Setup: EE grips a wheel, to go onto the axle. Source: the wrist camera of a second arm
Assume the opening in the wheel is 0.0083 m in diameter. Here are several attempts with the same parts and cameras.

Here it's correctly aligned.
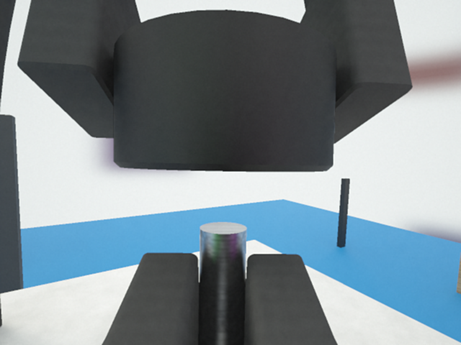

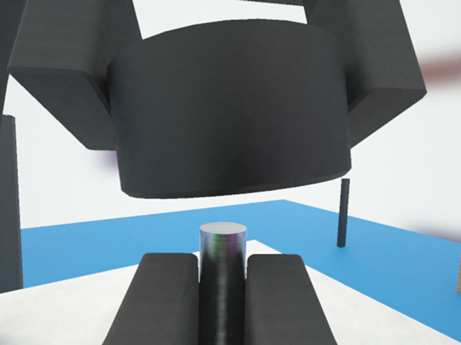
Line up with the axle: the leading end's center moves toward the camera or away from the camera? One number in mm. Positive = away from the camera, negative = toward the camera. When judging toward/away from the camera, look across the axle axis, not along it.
2
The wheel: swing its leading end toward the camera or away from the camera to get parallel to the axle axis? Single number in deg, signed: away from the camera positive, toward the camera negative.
-1
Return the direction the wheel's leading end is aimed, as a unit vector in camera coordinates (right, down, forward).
[0.10, 0.99, 0.05]

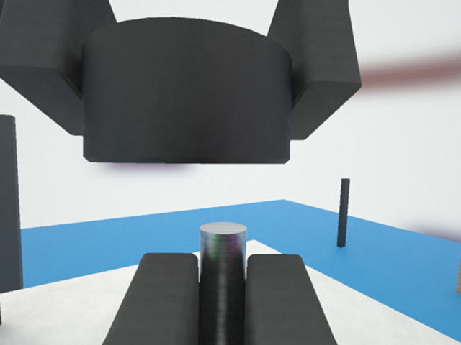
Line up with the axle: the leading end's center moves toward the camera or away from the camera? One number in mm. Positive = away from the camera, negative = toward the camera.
-3
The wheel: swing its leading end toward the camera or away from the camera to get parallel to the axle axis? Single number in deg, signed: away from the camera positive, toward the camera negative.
0
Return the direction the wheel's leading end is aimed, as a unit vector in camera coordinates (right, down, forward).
[-0.01, 1.00, 0.04]

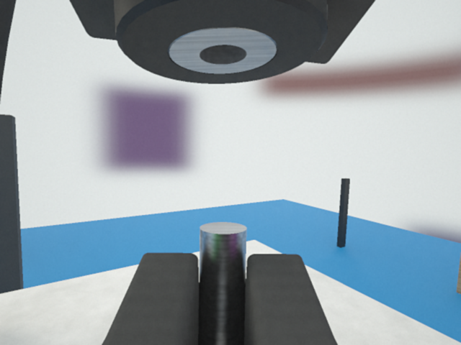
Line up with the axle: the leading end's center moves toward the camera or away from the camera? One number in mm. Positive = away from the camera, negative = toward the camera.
-2
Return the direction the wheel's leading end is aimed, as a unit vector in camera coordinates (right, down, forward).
[0.04, 1.00, 0.04]

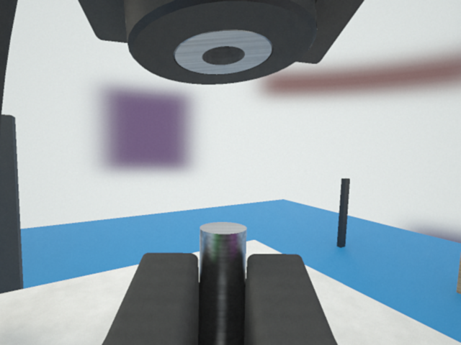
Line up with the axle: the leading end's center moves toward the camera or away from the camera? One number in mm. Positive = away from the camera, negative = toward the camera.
-7
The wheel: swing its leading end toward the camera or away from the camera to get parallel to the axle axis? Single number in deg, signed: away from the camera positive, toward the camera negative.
1
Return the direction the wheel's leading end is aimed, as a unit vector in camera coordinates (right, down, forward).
[0.08, 1.00, 0.02]

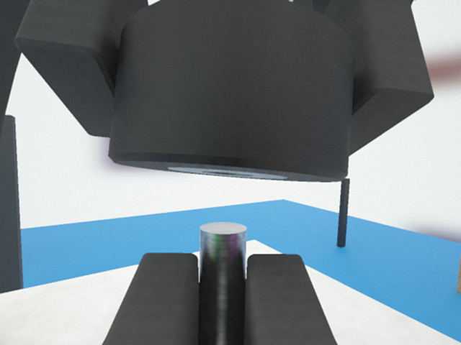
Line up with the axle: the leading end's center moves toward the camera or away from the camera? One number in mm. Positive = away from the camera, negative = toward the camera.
3
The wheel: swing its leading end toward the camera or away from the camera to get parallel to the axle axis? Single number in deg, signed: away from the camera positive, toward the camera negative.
5
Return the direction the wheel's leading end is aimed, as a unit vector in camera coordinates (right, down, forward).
[-0.08, 1.00, -0.05]

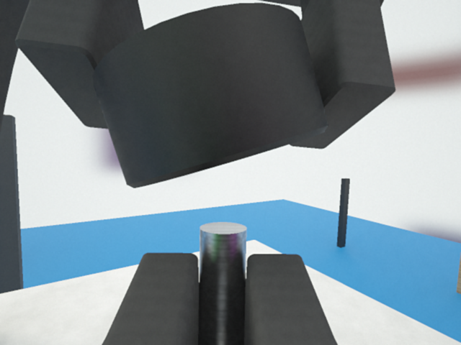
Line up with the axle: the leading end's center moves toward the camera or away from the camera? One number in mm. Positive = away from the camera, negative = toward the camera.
-2
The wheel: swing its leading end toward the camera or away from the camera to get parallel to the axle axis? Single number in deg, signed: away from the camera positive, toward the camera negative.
-2
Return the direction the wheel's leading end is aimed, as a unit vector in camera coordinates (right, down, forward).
[0.28, 0.96, 0.08]

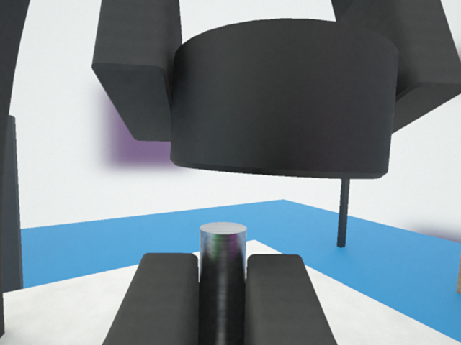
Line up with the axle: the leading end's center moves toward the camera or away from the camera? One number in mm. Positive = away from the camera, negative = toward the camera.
-1
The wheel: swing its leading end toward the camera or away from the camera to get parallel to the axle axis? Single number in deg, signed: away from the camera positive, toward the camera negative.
-1
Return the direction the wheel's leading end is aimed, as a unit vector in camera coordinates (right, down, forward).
[-0.05, 1.00, 0.07]
